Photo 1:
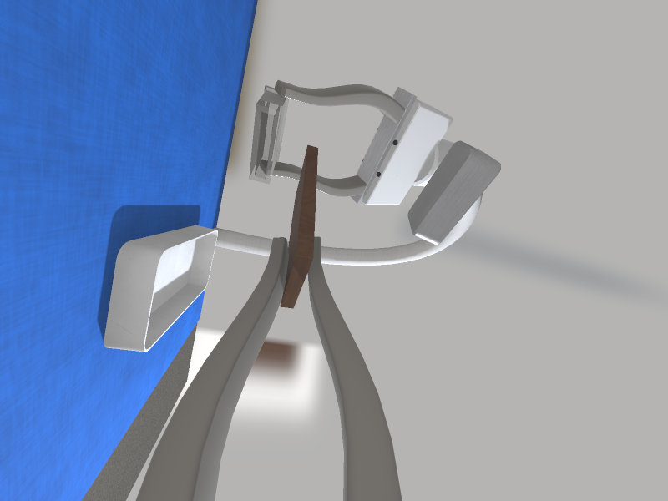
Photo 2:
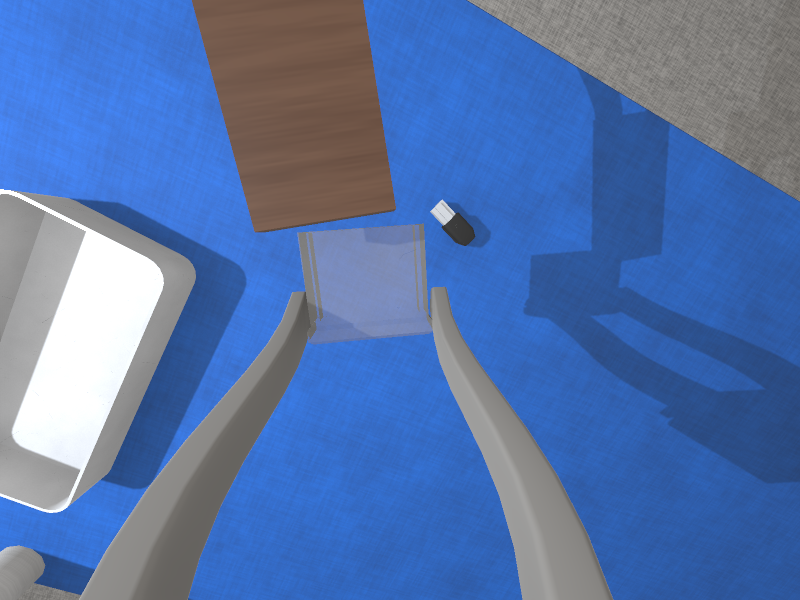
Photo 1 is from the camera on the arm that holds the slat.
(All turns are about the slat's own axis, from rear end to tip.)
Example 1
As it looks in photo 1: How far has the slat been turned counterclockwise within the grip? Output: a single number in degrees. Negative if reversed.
-16
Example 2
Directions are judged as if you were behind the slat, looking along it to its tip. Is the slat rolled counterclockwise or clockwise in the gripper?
clockwise
